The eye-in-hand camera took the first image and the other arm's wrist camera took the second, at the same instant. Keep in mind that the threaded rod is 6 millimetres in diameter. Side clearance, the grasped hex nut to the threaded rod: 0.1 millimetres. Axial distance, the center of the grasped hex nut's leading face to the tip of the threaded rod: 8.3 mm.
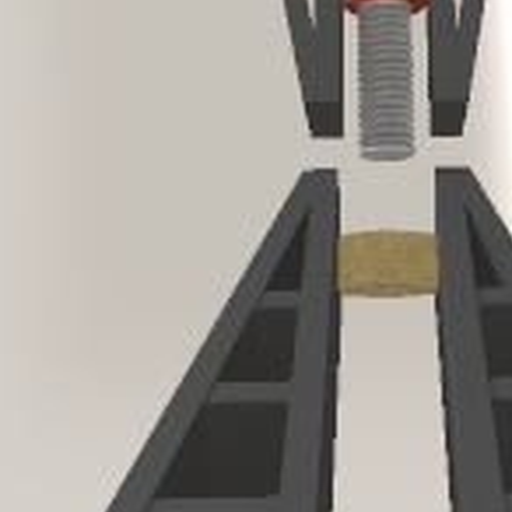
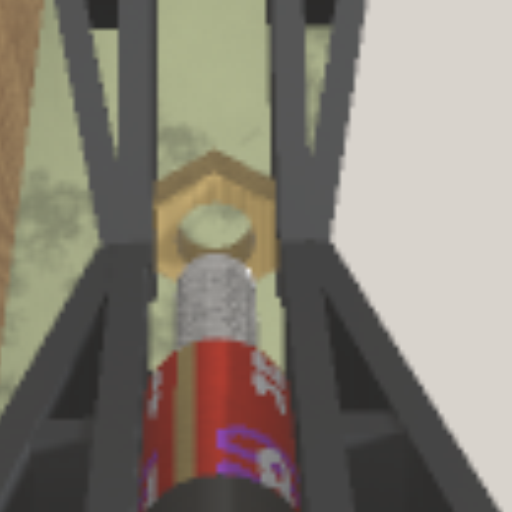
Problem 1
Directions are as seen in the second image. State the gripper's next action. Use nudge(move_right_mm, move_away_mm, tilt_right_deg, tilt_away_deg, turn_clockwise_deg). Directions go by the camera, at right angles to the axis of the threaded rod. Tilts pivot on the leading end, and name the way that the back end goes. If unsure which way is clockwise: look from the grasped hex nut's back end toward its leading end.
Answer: nudge(-0.1, 0.0, 0, 0, 0)
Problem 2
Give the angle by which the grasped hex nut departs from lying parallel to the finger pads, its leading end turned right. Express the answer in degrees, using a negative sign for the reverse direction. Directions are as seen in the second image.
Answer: 0
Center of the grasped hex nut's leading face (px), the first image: (387, 238)
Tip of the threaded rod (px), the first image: (387, 155)
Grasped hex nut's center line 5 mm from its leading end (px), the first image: (388, 290)
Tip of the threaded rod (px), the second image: (215, 288)
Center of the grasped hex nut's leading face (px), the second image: (215, 240)
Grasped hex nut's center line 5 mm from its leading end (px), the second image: (215, 213)
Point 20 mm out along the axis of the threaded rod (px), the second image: (213, 179)
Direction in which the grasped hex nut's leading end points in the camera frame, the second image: [0.02, 0.21, -0.98]
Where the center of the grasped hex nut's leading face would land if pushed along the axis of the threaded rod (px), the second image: (216, 288)
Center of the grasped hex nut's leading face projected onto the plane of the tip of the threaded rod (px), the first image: (386, 155)
